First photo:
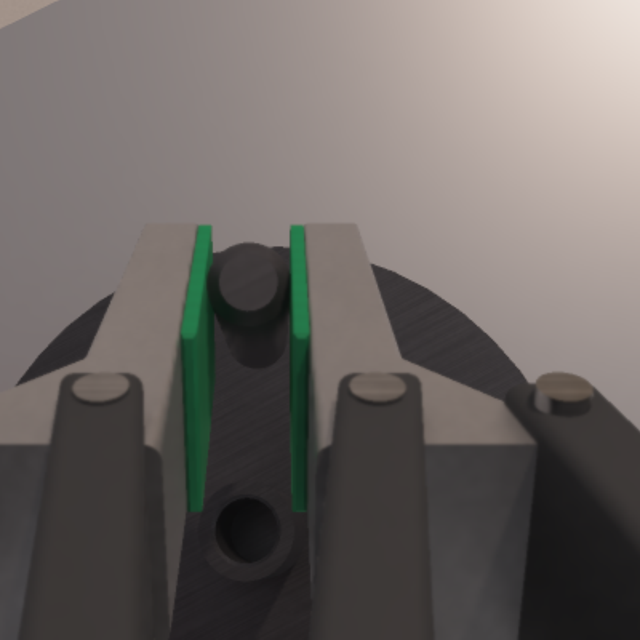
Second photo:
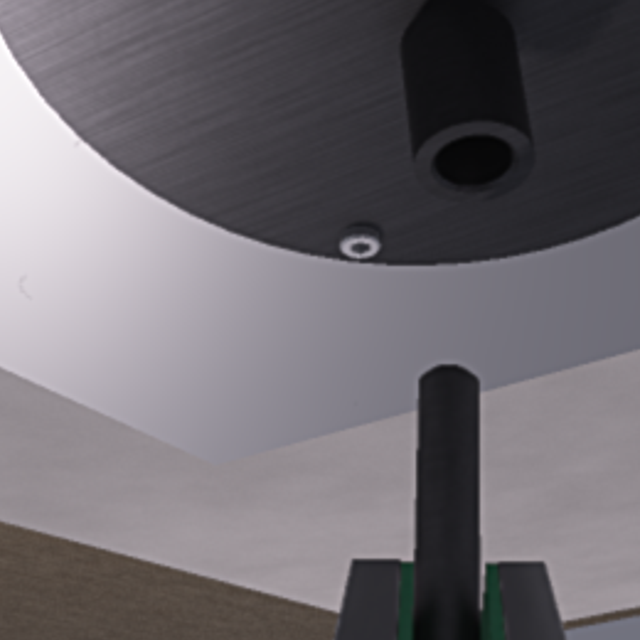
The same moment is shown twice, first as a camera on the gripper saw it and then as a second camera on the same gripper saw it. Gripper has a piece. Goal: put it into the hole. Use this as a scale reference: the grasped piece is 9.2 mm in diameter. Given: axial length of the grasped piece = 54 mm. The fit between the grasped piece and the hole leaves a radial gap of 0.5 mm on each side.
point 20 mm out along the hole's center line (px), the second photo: [494, 303]
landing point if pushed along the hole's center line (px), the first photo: [270, 356]
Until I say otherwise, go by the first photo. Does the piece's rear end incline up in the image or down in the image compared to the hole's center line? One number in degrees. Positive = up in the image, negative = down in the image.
-4
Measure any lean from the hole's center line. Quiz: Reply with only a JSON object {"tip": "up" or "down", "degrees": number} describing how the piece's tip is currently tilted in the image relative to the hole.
{"tip": "up", "degrees": 4}
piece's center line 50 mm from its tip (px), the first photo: [249, 287]
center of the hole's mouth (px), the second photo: [474, 164]
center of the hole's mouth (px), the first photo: [245, 530]
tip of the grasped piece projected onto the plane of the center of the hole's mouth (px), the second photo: [438, 284]
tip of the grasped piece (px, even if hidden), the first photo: [257, 339]
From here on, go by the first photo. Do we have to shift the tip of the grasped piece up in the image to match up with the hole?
no
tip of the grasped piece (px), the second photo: [449, 374]
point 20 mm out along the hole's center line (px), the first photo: [225, 527]
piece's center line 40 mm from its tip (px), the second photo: [446, 636]
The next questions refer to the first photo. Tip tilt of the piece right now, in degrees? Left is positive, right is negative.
+7°
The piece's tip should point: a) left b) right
b
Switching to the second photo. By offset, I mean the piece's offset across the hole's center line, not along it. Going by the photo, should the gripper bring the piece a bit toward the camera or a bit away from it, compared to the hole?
A bit toward the camera, 27.1 mm.
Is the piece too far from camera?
Yes
